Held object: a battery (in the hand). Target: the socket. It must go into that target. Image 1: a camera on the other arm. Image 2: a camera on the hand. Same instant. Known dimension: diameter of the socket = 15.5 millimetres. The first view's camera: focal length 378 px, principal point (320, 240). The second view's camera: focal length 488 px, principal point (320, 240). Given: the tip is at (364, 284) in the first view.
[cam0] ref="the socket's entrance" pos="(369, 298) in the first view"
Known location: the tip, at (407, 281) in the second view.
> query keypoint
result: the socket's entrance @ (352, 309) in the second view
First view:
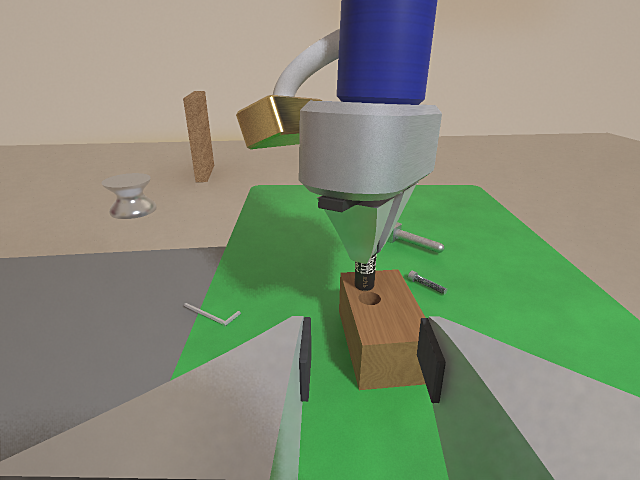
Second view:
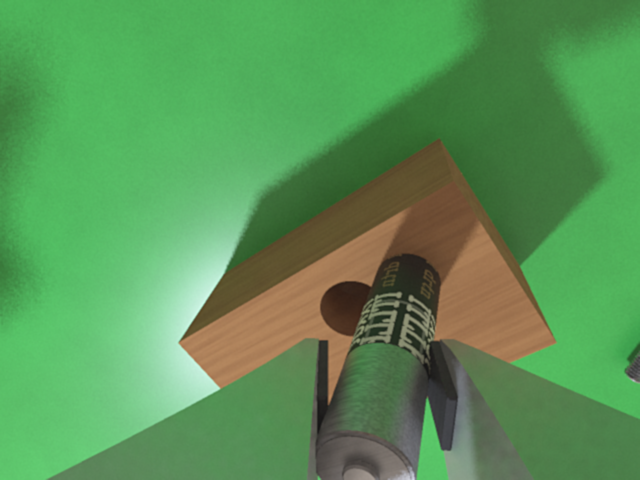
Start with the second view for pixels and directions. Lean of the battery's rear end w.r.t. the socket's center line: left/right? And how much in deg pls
left, 8°

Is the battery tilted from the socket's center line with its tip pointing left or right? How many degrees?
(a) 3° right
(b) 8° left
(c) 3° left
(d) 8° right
d

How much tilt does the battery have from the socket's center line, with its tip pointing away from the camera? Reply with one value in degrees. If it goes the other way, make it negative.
-2

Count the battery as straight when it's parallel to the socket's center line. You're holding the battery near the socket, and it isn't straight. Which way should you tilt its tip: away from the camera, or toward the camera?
away

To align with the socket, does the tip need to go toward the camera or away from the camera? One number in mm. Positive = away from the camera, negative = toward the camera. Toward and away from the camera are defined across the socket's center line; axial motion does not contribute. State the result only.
9.2

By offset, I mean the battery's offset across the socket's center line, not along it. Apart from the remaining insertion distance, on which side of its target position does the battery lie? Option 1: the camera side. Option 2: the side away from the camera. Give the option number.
1

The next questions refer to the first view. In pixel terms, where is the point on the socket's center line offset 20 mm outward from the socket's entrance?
(371, 273)

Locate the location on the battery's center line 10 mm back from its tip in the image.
(364, 274)

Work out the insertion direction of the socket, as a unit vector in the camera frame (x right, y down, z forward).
[-0.01, 0.89, 0.46]

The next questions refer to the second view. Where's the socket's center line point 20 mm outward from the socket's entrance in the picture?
(344, 364)

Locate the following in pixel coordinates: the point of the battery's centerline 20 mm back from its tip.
(394, 336)

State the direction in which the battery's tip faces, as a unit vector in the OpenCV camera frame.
[0.28, -0.44, 0.86]

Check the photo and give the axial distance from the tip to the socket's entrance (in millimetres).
1.1 mm

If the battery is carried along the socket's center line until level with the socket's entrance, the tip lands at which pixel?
(407, 278)

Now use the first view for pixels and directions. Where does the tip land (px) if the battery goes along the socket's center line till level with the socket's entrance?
(364, 285)

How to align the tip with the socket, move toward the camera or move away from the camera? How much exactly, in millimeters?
toward, 14.6 mm

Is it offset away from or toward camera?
Away

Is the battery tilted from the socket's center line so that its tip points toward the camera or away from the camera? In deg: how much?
away, 8°

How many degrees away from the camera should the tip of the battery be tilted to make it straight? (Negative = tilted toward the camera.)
-8°

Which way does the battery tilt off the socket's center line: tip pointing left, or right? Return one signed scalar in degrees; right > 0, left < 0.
1
